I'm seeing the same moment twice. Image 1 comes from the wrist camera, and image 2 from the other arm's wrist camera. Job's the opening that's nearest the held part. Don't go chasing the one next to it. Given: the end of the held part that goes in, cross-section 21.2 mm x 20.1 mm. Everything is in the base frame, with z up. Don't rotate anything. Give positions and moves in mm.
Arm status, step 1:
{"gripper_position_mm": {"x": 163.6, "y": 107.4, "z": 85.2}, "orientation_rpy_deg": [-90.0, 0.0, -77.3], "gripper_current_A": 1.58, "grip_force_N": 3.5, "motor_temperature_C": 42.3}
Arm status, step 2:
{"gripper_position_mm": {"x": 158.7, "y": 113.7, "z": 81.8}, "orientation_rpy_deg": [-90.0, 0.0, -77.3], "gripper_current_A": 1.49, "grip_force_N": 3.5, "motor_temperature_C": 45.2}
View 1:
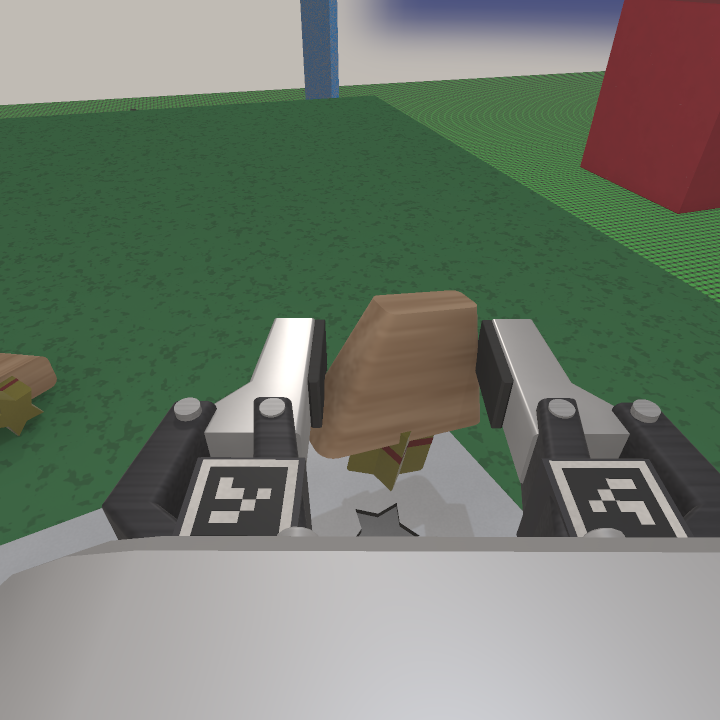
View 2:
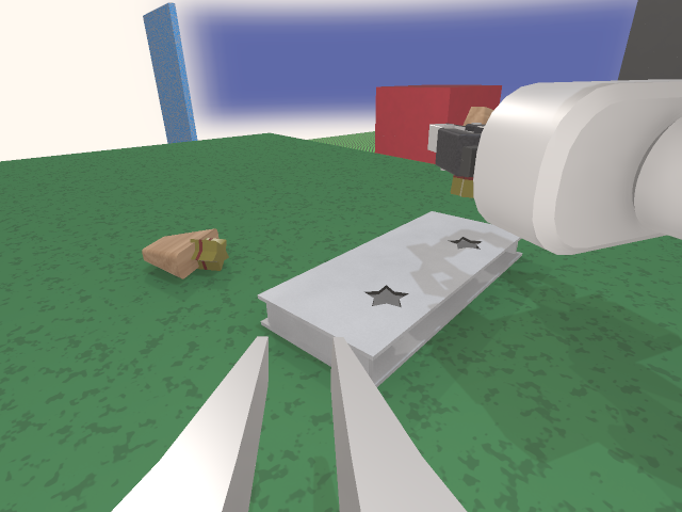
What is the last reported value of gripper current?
1.49 A
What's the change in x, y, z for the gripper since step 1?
{"x": -4.9, "y": 6.3, "z": -3.4}
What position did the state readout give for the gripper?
{"x": 158.7, "y": 113.7, "z": 81.8}
